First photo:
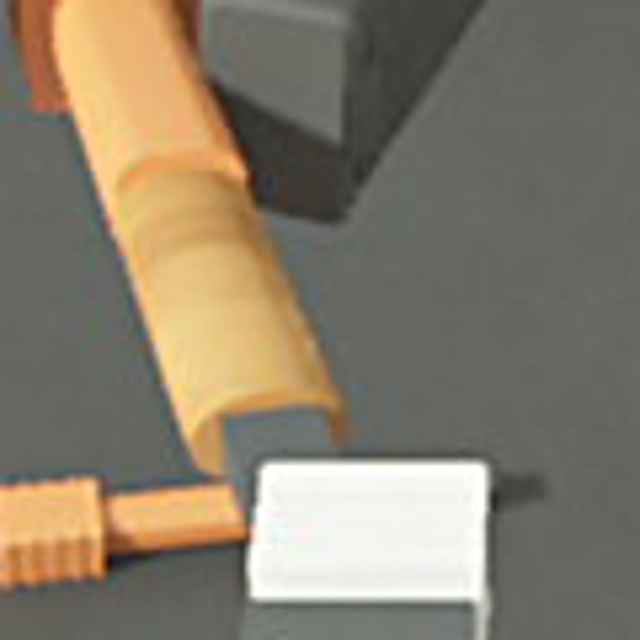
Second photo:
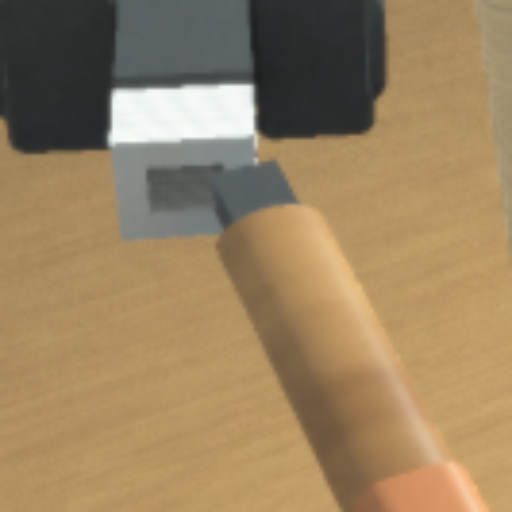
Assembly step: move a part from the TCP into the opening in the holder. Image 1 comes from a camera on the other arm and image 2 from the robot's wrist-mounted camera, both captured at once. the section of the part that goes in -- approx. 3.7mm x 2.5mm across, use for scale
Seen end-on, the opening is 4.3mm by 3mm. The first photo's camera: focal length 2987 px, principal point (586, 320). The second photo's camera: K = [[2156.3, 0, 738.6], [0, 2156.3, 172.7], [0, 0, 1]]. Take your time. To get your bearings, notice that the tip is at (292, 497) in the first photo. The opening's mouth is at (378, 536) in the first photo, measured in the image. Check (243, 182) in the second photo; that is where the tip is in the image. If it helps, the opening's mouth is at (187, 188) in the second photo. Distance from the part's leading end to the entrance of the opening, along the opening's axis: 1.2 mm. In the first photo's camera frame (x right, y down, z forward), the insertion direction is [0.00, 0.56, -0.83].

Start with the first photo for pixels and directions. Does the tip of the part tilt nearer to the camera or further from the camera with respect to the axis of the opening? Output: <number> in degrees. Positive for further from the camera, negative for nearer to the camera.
-9
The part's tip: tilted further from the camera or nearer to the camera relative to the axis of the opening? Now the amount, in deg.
9° nearer
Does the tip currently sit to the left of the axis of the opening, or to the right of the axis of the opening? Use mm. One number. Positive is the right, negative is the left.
-3.3
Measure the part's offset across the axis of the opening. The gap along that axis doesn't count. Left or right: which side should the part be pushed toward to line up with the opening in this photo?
right
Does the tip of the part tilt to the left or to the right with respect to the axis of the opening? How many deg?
15° right
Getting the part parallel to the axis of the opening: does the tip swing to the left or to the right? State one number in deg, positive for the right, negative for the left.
-15
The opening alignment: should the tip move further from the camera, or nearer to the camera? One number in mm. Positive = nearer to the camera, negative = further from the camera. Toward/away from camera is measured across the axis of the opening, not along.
-0.5
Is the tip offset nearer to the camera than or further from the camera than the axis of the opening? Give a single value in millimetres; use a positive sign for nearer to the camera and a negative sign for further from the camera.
0.5
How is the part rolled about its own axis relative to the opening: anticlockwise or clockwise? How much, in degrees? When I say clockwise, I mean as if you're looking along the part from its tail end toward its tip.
0°
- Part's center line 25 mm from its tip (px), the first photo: (186, 219)
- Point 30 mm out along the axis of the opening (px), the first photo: (417, 119)
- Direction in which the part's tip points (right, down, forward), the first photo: [0.27, 0.44, -0.86]
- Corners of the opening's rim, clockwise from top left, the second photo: (145, 168), (223, 163), (227, 208), (150, 212)
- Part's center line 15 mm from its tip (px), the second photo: (332, 357)
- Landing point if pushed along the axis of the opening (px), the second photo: (243, 171)
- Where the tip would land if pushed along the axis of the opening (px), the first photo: (289, 517)
